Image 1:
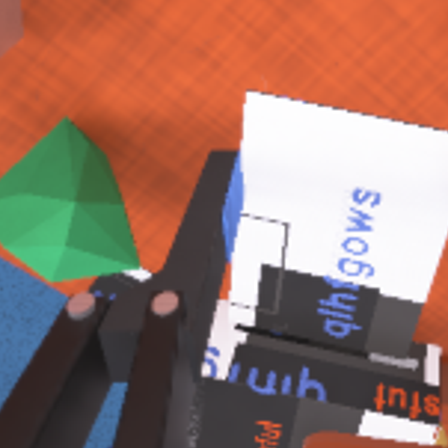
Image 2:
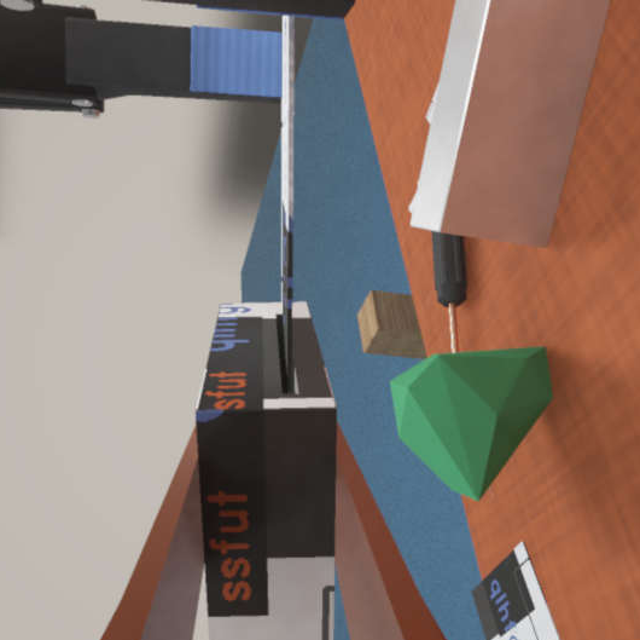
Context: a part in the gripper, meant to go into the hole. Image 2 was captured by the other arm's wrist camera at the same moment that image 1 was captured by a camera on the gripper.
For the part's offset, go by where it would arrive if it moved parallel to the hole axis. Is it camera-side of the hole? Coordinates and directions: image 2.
No.
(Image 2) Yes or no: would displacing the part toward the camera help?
Yes
